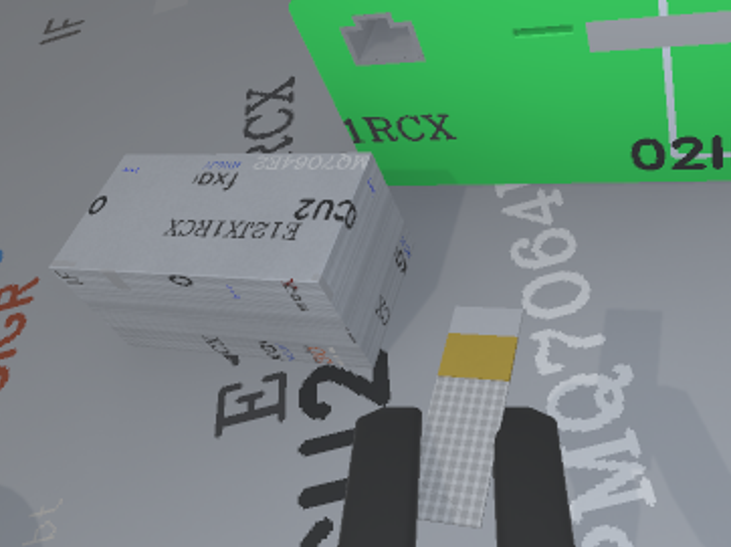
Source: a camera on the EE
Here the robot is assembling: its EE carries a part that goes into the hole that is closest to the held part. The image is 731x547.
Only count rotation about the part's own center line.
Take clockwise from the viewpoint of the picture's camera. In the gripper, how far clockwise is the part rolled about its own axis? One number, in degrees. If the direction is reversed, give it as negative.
-16
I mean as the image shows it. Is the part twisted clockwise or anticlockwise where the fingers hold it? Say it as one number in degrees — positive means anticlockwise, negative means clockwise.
16
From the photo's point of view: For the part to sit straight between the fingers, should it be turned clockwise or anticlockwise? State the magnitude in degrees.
16 degrees clockwise
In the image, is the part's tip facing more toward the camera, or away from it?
away
